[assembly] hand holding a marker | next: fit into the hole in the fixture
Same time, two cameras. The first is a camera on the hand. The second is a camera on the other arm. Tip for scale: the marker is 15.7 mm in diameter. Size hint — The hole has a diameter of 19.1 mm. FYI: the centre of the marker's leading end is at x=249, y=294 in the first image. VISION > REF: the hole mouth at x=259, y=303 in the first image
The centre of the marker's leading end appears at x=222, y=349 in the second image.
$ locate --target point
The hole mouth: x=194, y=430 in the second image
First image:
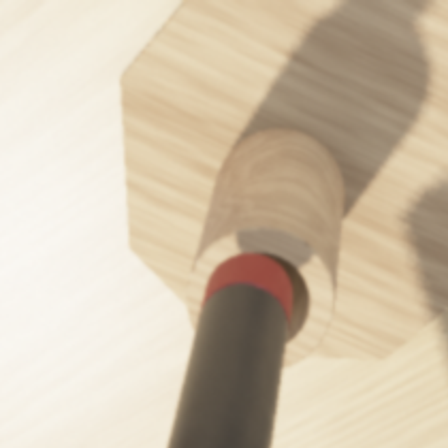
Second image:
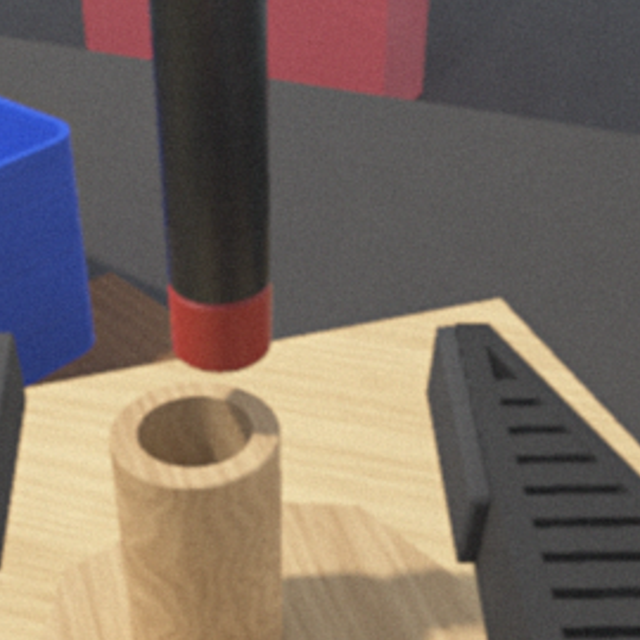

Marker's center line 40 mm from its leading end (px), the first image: x=227, y=408
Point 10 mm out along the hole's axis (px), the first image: x=255, y=328
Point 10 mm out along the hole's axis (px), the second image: x=191, y=380
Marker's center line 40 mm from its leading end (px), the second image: x=212, y=110
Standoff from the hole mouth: 12.1 mm
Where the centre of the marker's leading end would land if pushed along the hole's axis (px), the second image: x=224, y=409
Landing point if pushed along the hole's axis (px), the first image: x=254, y=265
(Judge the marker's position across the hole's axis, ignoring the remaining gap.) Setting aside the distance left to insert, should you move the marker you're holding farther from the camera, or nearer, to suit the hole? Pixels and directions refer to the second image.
Nearer
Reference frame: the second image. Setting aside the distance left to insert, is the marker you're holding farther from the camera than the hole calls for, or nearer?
Farther
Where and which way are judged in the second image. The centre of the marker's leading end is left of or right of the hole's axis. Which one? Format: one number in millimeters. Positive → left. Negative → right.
-5.1
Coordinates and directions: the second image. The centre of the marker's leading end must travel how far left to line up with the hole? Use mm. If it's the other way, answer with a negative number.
+5.1
